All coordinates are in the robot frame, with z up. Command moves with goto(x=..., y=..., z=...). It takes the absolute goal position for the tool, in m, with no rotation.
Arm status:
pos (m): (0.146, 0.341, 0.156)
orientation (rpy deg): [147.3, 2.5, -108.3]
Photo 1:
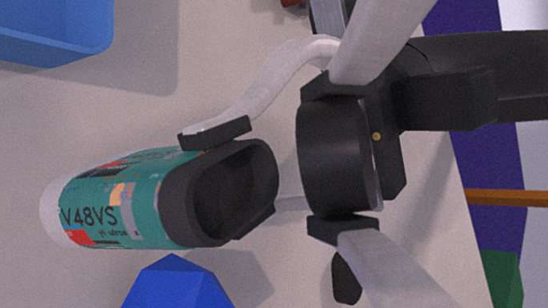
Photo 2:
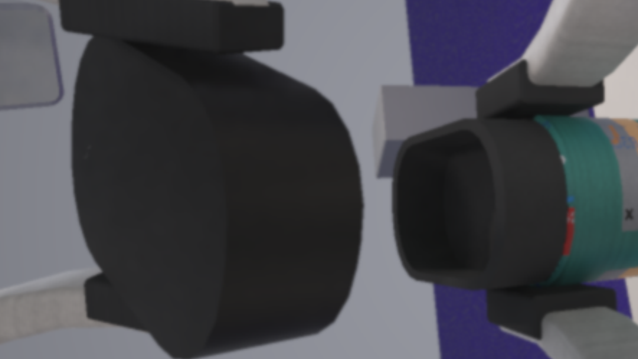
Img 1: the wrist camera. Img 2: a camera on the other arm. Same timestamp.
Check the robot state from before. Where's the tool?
(0.146, 0.341, 0.156)
